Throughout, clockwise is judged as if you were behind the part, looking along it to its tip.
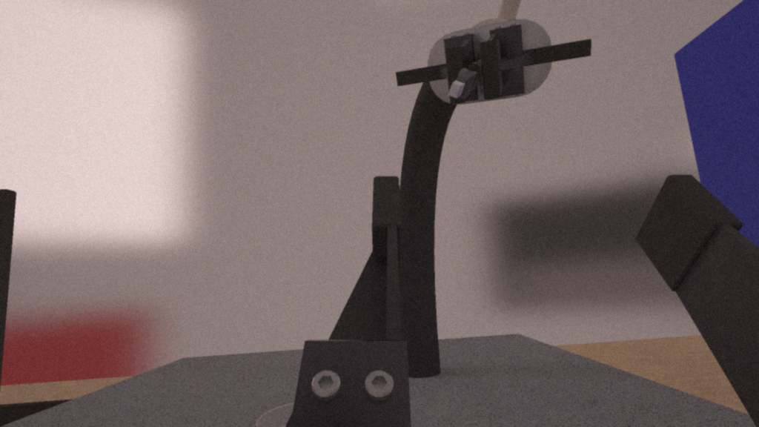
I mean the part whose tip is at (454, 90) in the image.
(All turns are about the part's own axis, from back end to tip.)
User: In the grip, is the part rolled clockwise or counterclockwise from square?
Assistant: counterclockwise

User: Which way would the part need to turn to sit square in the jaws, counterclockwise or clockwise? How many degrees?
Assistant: 27 deg clockwise
